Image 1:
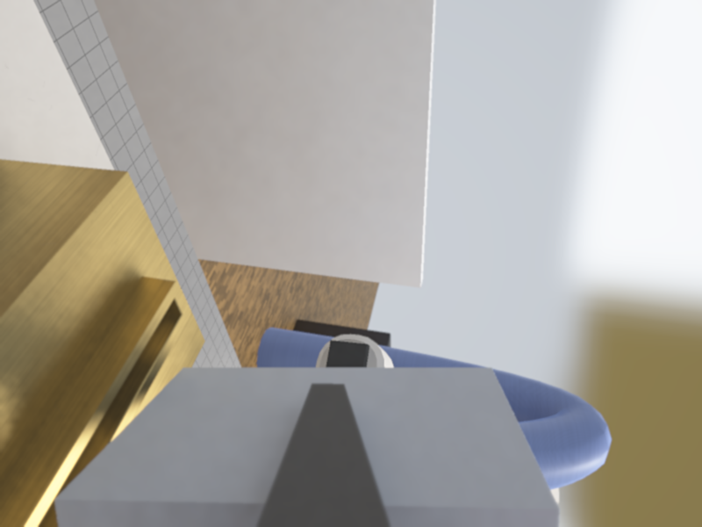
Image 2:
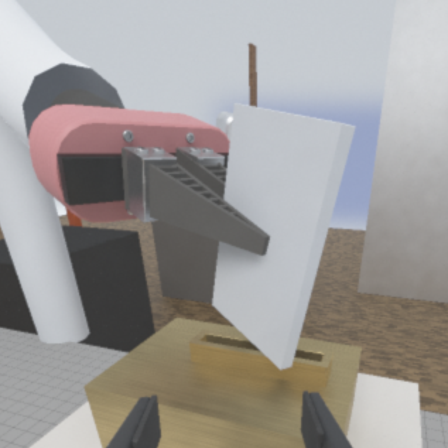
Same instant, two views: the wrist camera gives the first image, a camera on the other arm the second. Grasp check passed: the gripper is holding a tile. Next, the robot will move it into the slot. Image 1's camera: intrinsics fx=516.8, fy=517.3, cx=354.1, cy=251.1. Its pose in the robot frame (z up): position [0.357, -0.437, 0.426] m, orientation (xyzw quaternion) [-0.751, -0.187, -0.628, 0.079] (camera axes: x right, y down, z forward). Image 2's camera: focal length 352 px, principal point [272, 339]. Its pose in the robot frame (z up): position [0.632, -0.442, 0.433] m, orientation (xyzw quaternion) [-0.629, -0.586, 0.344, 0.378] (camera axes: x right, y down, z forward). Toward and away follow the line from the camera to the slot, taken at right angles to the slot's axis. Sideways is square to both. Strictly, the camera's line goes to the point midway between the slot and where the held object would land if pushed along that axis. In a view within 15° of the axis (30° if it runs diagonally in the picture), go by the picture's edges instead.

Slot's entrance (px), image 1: [122, 401]
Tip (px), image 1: [134, 429]
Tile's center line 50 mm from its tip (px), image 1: [339, 430]
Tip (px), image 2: [247, 332]
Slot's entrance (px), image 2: [259, 346]
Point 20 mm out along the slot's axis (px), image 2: [259, 309]
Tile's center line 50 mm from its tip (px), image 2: [265, 230]
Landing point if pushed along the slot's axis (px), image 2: [248, 345]
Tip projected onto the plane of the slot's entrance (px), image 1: [110, 424]
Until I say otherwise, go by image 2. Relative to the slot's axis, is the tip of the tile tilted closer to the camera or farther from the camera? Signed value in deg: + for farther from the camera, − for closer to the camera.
3.8
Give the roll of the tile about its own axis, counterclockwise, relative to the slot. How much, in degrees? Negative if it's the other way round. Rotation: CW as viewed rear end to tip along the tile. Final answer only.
-34.8
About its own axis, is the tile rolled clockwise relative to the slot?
Yes
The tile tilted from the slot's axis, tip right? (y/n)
No
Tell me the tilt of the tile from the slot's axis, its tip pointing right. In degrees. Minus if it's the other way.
-9.9
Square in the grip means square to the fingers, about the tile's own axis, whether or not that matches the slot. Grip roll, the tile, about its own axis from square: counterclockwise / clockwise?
Clockwise
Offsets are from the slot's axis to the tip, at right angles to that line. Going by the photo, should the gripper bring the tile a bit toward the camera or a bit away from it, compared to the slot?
A bit toward the camera, 1.9 mm.
